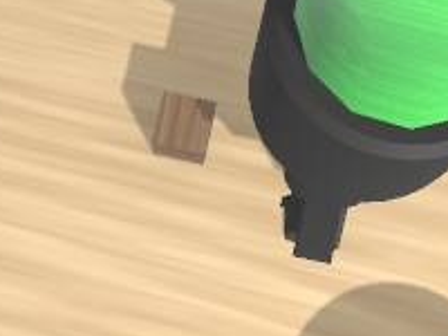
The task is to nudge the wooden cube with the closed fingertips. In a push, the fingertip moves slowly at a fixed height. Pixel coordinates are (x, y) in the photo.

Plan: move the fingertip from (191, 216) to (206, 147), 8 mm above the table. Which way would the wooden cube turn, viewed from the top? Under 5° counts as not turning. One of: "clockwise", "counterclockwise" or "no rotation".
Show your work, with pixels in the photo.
In the photo, it goes mostly up.
The center of mass is at (184, 128).
The push's line passes right of the center of mass.
Pushing up, right of the center of mass, turns it counterclockwise.
Answer: counterclockwise
